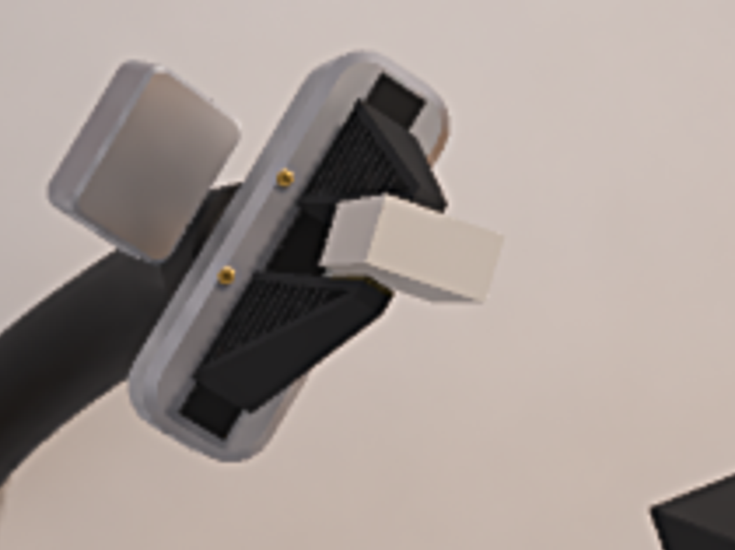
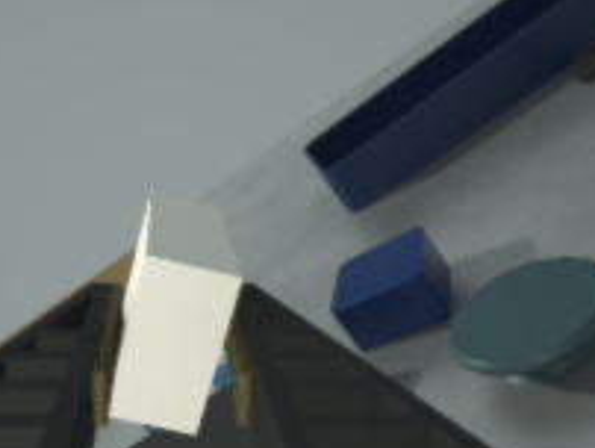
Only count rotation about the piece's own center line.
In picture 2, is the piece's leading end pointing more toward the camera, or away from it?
away
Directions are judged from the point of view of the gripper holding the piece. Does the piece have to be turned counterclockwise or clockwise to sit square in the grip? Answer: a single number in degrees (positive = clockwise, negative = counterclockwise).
-14
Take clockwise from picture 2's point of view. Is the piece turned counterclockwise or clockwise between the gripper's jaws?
clockwise
